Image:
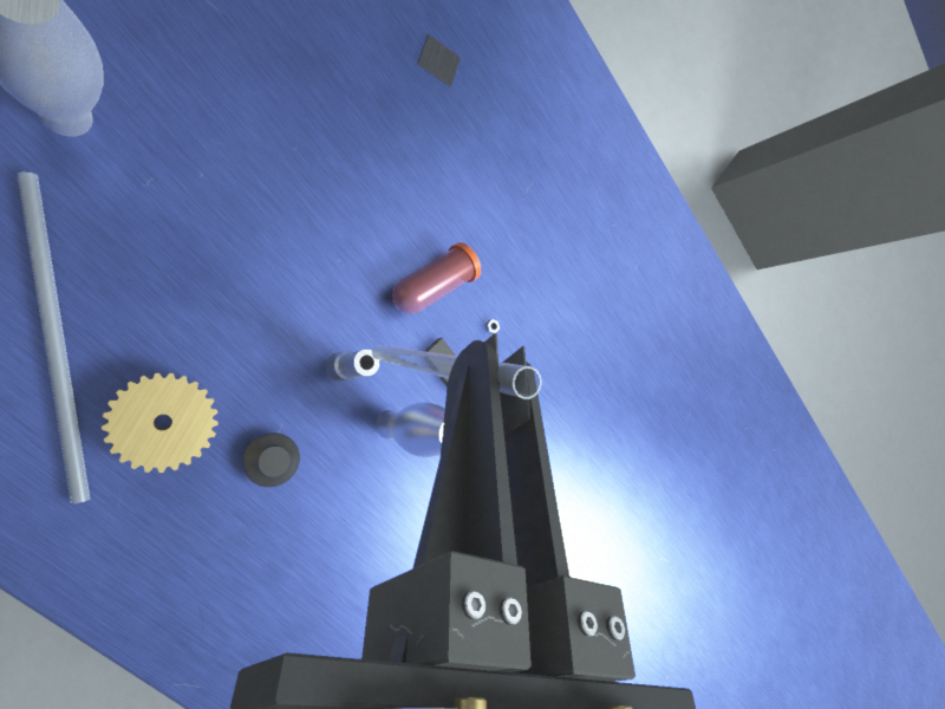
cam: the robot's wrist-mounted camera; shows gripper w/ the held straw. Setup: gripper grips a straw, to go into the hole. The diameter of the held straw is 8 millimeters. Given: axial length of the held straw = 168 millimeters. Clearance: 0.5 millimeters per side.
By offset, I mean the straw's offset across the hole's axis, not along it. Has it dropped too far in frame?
No
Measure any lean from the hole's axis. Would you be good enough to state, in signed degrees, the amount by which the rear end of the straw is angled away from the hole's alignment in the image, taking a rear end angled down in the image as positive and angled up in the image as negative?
+5.0°
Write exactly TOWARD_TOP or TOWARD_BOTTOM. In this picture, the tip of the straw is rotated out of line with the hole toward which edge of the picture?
TOWARD_TOP
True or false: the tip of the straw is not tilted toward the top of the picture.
False
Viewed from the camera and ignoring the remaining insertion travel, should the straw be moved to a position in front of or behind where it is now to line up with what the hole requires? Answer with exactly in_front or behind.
in_front
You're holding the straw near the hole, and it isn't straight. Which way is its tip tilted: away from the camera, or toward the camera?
away
